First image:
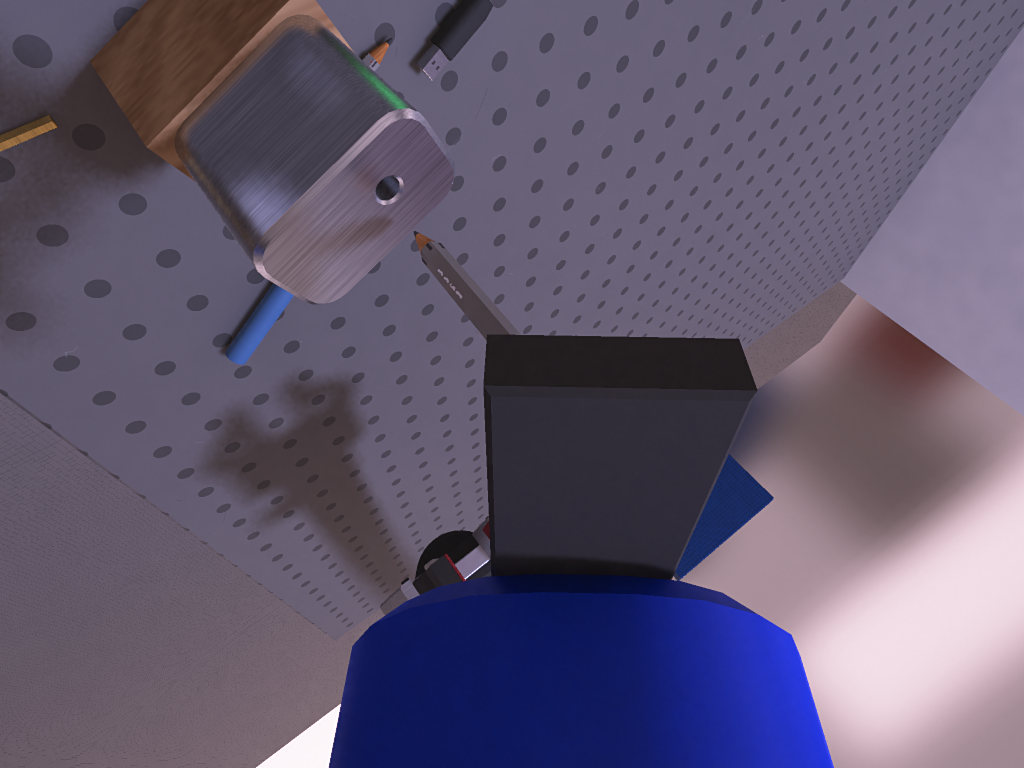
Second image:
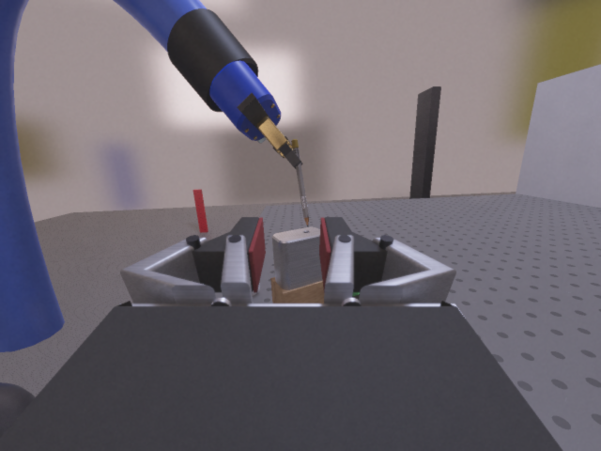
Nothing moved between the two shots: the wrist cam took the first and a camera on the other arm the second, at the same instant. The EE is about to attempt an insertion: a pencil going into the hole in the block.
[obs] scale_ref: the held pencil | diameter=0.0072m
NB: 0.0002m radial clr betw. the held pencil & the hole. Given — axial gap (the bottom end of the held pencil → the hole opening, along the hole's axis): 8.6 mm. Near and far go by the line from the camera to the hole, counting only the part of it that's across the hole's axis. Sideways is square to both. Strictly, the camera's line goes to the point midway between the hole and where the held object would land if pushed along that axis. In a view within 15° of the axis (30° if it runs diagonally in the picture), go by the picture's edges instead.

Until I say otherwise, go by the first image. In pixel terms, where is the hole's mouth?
[389, 190]

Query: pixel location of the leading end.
[414, 231]

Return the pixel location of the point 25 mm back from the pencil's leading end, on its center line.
[452, 277]

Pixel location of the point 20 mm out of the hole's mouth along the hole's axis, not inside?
[427, 231]

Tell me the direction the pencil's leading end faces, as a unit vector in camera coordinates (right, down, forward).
[-0.50, -0.63, 0.59]

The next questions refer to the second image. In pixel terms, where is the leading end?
[307, 227]

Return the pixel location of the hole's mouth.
[306, 231]

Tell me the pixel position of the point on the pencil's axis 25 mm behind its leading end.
[304, 206]

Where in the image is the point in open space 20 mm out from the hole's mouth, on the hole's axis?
[305, 215]

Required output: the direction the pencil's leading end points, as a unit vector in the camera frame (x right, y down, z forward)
[0.16, 0.98, 0.11]

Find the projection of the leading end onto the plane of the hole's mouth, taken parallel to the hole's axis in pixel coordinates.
[308, 234]

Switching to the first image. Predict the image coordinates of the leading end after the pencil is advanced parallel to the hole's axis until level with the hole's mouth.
[399, 215]

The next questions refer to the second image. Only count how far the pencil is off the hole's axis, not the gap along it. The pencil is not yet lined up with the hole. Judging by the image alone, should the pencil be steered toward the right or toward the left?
Toward the left

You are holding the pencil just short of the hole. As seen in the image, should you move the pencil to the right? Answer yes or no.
No

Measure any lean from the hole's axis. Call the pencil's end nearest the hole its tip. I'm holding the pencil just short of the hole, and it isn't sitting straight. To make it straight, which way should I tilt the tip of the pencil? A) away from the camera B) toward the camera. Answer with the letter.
A

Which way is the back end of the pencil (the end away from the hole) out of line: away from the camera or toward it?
Away from the camera

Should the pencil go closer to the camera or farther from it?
Farther

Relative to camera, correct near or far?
Far

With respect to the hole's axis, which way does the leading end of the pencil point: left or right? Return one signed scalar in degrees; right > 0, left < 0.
7

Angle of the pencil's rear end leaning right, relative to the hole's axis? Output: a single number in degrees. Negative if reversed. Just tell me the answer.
-7
